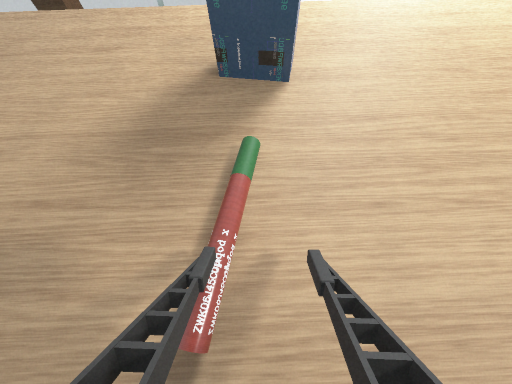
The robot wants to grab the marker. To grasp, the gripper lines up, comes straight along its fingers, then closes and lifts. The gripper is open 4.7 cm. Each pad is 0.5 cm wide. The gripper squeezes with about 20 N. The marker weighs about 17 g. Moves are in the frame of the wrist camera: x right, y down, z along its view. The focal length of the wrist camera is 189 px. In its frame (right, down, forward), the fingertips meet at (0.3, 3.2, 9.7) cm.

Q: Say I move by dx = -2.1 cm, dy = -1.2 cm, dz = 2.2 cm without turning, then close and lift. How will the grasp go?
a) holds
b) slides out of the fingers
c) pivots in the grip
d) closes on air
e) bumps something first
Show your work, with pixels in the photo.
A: Open fingertips: (190, 222) and (263, 224)
Their height above the table: 1.1 cm
Way in: clear.
The fingers overlap it by 1.1 cm from their tips.
Width at the pads: 1.5 cm
Once gripped, the pads press on it about 10° from head-on.
Weight: about 17 g
Center of mass: (230, 215)
The pads can hold that.
Answer: a
